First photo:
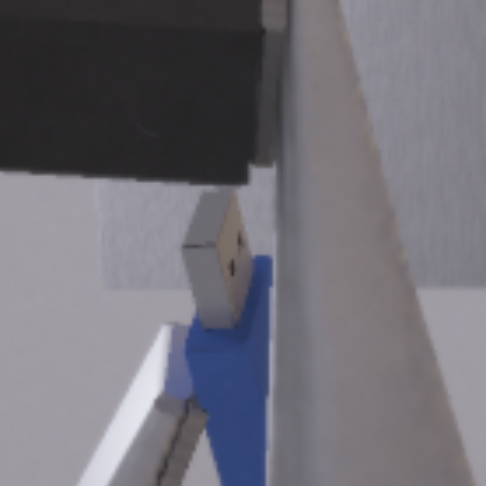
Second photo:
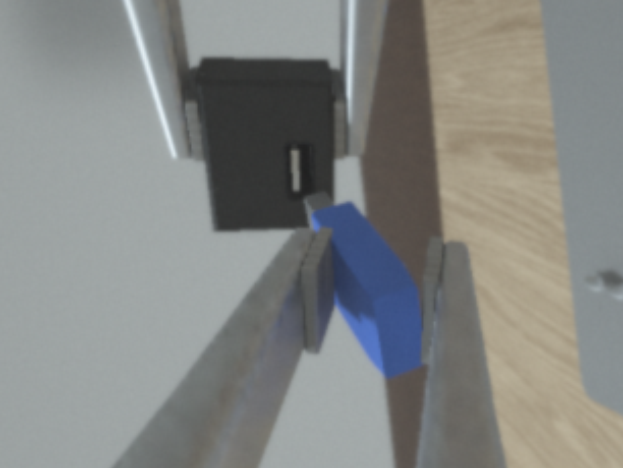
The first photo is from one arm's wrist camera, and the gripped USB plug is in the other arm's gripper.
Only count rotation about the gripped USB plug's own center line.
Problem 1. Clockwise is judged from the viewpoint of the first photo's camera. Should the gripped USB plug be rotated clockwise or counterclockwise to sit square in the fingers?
counterclockwise
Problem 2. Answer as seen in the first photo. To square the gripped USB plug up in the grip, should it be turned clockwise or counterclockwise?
counterclockwise
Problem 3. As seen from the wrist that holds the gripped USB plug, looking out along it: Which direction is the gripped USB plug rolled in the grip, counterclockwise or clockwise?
counterclockwise
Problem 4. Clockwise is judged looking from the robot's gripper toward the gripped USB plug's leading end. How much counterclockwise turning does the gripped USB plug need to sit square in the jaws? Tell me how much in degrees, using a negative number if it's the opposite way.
-8
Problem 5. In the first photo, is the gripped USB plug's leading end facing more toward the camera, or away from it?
toward
